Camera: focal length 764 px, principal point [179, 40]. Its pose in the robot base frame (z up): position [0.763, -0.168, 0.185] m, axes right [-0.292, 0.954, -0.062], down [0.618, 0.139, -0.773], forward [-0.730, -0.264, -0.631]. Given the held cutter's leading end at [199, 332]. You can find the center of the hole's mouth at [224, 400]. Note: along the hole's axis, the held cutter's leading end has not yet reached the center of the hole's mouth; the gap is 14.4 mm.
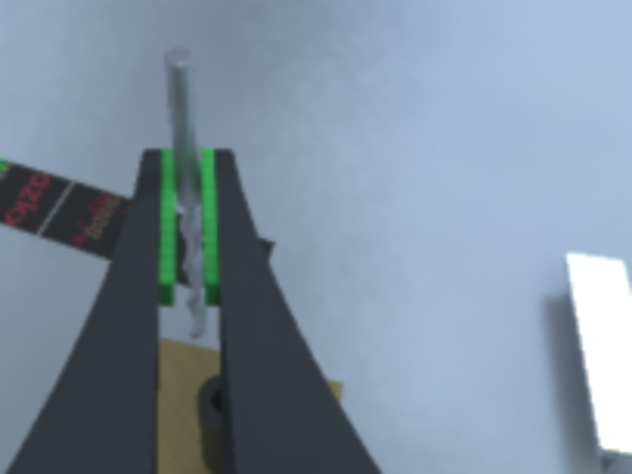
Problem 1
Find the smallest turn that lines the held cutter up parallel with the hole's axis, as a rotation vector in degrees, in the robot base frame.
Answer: [-1, 4, 0]
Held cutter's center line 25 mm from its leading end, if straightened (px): [192, 258]

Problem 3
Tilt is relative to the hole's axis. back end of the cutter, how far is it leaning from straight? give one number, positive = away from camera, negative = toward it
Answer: +4°

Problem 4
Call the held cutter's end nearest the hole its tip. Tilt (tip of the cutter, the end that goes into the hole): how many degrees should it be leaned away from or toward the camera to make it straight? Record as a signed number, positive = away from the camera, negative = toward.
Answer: 4°

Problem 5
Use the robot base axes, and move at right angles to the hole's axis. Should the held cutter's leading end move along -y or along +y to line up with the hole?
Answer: +y
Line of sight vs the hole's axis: 26 degrees
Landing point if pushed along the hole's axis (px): [202, 368]

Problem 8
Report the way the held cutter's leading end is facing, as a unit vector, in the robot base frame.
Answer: [0.06, 0.02, -1.00]

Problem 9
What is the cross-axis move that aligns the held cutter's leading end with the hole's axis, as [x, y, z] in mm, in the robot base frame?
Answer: [5.4, 6.3, 0.0]

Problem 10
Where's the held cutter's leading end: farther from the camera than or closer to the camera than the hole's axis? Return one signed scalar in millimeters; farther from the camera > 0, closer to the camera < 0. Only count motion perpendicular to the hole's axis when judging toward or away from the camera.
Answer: +7.2

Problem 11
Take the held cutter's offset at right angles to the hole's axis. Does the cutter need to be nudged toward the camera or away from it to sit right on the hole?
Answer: Toward it
